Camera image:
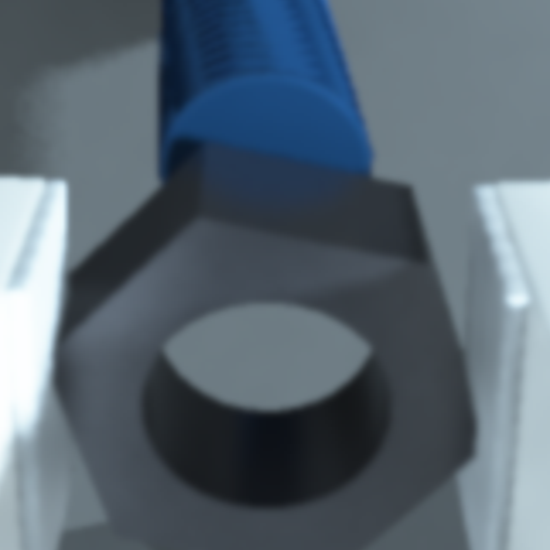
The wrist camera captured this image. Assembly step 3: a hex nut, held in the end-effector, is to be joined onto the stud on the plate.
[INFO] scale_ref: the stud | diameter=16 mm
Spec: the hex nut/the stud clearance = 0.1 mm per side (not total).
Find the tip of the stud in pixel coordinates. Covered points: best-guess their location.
x=265, y=172
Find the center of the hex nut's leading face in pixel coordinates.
x=267, y=317
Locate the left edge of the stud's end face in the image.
x=166, y=183
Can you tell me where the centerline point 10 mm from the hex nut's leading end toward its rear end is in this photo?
x=266, y=383
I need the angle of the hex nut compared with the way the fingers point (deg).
0
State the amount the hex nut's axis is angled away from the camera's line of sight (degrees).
28
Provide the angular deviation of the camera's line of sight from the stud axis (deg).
25
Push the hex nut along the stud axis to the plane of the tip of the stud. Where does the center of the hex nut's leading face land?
x=265, y=298
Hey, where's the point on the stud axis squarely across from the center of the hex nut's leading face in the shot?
x=268, y=188
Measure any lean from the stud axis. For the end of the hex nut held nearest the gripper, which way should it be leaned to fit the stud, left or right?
right
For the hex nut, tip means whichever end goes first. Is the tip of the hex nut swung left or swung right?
It's swung right.
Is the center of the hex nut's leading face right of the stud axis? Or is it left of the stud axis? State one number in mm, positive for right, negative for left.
-1.2
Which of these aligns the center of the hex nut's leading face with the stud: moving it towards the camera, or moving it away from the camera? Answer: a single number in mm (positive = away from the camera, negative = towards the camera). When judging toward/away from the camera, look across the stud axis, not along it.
-10.6
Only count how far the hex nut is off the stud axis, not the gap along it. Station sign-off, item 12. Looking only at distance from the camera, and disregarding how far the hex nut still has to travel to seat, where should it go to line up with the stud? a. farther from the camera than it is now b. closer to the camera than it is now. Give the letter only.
b
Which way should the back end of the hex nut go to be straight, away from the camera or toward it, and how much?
Away from the camera, 2 degrees.
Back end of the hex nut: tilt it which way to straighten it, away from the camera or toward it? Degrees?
Away from the camera, 2°
